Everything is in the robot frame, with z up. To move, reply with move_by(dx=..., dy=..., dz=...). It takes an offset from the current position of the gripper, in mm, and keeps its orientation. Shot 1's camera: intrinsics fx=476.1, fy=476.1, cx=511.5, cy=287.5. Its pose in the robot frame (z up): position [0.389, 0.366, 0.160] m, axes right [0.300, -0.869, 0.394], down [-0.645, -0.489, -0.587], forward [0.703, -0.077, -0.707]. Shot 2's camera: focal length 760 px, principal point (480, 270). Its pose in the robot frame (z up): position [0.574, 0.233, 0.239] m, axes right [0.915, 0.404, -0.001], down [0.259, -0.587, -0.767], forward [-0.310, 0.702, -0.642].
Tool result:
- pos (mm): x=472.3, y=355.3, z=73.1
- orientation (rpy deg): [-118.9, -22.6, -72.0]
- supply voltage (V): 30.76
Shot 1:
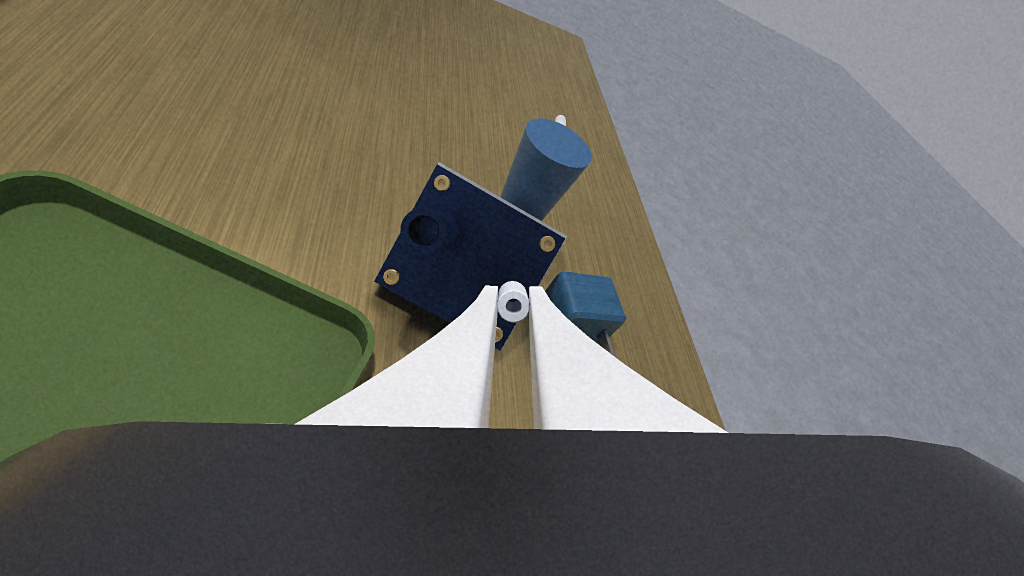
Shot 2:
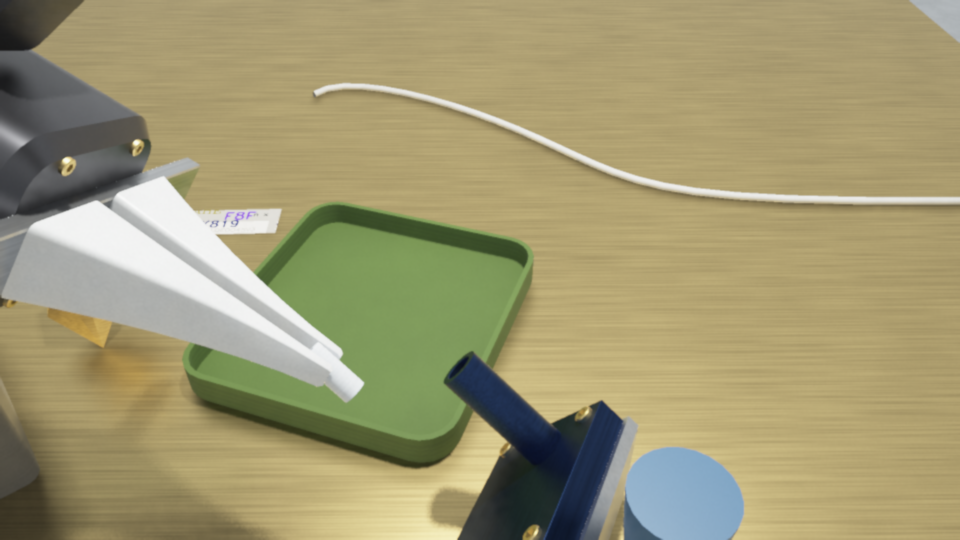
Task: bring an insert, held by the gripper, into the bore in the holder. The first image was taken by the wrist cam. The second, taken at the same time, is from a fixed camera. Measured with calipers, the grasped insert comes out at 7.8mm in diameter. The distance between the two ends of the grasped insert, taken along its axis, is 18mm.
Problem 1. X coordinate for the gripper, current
472.3
